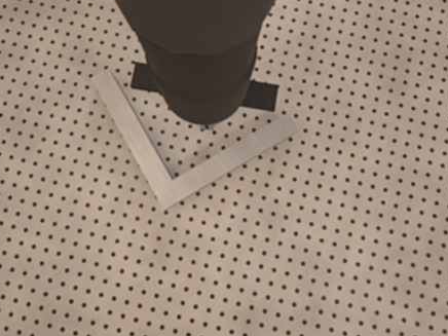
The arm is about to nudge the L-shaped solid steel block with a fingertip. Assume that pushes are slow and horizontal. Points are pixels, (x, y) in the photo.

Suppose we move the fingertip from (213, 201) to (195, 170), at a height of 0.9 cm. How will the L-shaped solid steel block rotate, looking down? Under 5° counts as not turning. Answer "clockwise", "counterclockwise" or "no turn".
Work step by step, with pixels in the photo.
In the photo, it goes mostly up.
The center of mass is at (183, 147).
The push's line passes through the center of mass.
Pushing up, through the center of mass, slides it with almost no turn.
Answer: no turn
